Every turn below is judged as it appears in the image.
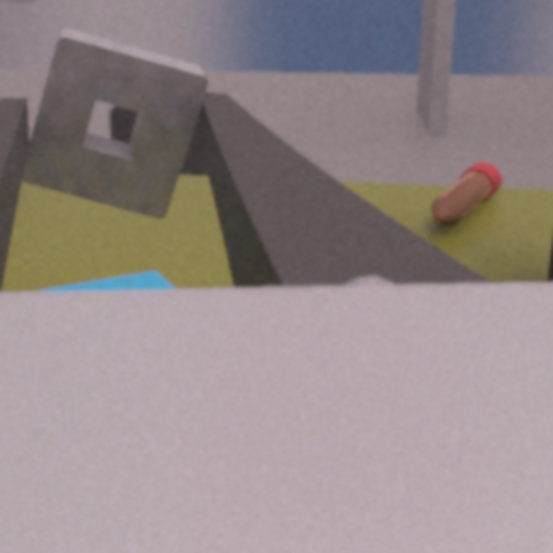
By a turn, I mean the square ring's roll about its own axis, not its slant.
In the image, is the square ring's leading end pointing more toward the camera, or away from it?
Away
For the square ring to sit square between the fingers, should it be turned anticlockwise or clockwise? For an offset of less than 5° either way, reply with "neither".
Anticlockwise
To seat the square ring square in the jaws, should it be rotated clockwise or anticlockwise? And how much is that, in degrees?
Anticlockwise, 17.2°
